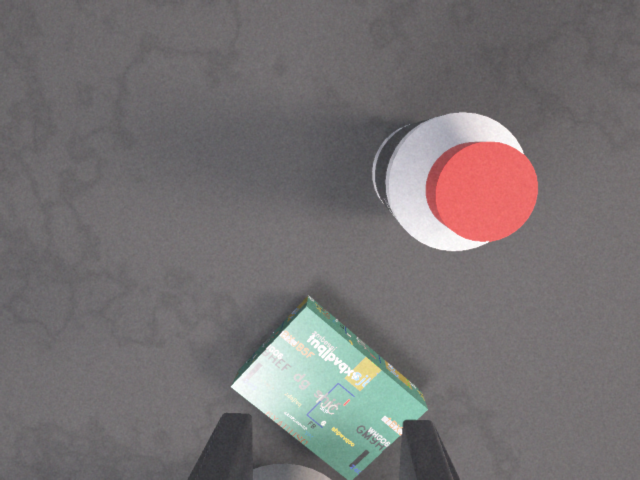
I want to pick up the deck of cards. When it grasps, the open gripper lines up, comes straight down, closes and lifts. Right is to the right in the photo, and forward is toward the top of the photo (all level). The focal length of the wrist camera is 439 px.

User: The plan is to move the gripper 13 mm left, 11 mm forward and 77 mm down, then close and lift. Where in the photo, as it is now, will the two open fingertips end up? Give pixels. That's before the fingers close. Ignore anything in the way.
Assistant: [255, 319] and [351, 322]

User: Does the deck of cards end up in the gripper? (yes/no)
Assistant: no

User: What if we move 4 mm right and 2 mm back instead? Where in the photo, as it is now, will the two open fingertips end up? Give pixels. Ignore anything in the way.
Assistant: [266, 452] and [413, 458]

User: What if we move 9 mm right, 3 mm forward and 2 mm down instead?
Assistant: [281, 436] and [428, 442]

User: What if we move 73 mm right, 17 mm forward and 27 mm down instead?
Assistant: [466, 358] and [596, 363]

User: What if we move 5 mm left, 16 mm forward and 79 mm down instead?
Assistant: [271, 309] and [367, 312]
